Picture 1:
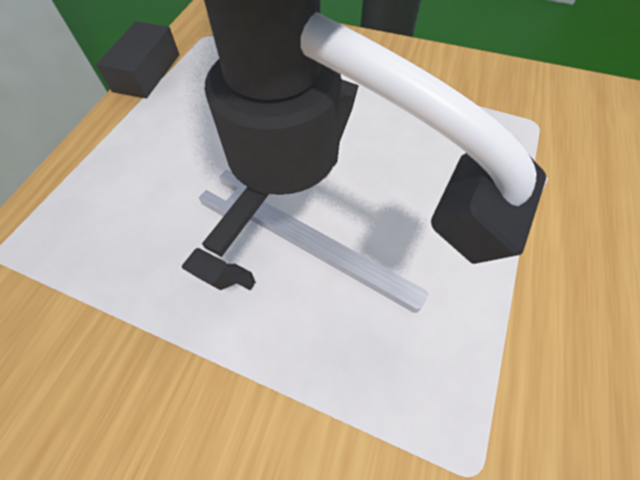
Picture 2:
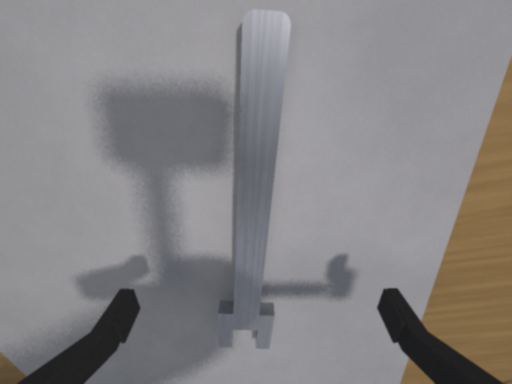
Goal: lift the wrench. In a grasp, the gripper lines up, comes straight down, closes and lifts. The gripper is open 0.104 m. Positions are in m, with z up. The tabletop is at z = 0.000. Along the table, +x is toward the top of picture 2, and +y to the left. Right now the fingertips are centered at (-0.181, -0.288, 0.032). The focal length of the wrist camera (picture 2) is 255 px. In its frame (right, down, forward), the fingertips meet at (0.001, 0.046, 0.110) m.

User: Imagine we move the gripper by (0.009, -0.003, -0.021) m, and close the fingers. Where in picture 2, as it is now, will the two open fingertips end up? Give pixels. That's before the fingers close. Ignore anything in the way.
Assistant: (156, 249) and (370, 248)

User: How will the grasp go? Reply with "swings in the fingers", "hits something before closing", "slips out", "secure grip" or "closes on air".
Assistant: closes on air
